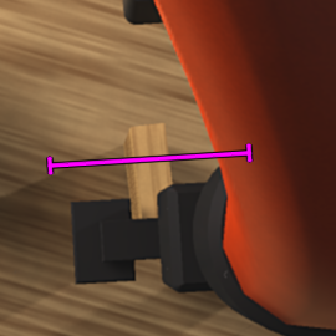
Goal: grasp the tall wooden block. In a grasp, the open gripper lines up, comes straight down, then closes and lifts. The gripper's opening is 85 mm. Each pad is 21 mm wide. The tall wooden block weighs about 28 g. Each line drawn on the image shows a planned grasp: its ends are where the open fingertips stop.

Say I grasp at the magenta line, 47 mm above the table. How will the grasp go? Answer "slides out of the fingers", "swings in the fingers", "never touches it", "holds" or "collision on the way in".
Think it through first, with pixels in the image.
Open fingertips: [50, 165] and [249, 152]
Way in: clear.
The fingers overlap it by 29 mm from their tips.
Width at the pads: 13 mm
Once gripped, the pads press on it head-on.
Weight: about 28 g
Center of mass: [148, 186], 11 mm horizontally from the middle of where it's gripped
The pads can hold that.
Answer: holds
